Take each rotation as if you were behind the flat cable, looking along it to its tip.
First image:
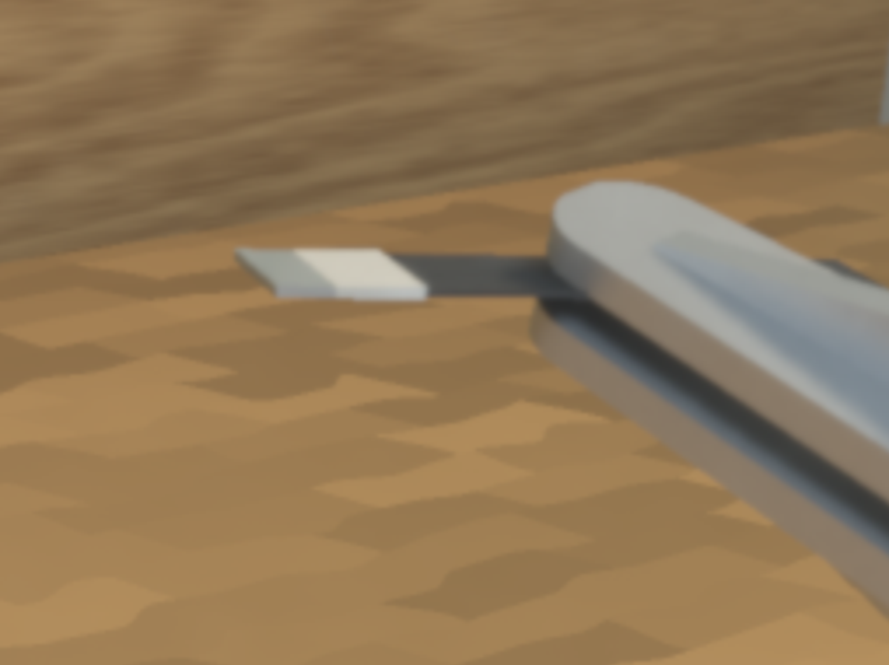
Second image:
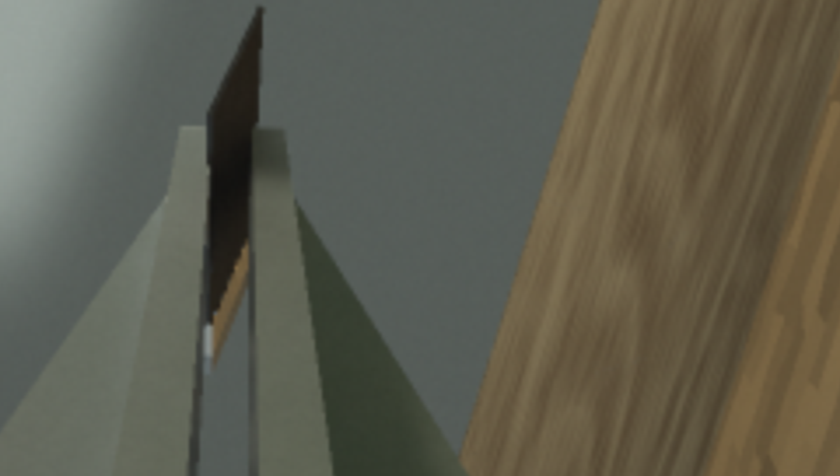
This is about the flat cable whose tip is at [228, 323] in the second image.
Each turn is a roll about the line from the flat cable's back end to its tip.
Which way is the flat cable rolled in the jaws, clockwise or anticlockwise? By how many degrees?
19 degrees clockwise
